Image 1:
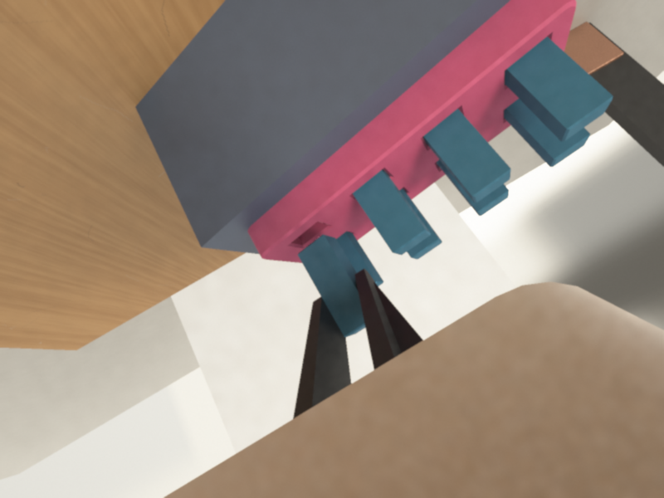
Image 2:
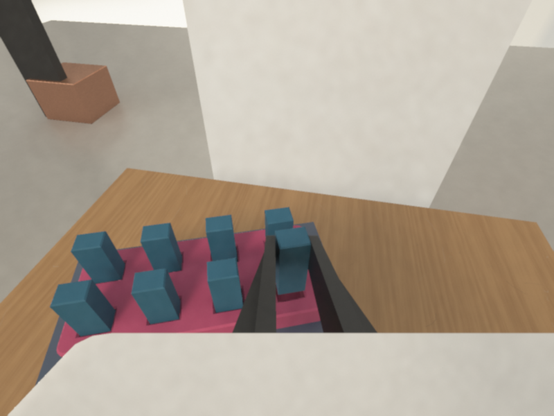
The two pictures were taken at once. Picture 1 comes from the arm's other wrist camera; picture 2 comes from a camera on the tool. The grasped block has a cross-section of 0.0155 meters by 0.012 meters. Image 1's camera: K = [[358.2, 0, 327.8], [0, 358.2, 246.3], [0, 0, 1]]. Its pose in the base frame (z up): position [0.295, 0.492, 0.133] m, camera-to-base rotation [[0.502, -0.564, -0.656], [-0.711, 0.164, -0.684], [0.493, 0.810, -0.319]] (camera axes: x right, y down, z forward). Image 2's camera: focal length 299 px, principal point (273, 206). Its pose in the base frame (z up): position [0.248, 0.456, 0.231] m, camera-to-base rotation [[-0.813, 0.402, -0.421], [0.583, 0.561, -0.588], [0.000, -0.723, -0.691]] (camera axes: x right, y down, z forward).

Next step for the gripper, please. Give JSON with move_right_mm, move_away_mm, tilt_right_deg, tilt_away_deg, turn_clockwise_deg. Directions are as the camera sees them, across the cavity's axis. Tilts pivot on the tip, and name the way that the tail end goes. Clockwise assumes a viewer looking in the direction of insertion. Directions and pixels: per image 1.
{"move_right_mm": 0.0, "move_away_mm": 0.0, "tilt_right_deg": 0, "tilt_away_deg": 0, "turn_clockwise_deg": 0}
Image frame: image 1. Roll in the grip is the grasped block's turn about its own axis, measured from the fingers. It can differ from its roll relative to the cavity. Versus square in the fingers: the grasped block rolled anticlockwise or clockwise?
Anticlockwise
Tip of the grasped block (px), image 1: (316, 244)
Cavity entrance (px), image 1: (310, 235)
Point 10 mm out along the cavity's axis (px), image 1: (321, 253)
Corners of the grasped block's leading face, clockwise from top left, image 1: (298, 252), (322, 234), (332, 237), (310, 254)
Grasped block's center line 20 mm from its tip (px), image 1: (337, 282)
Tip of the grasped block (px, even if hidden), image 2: (289, 284)
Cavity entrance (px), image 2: (289, 288)
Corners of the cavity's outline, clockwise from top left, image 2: (273, 281), (299, 277), (305, 296), (277, 301)
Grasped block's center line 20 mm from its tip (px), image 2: (290, 263)
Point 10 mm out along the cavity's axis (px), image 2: (289, 279)
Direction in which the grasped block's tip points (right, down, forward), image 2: [-0.01, 0.72, 0.69]
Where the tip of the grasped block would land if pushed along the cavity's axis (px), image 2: (289, 288)
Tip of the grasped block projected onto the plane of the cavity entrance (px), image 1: (310, 235)
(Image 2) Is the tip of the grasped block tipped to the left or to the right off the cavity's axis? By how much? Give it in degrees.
0 deg
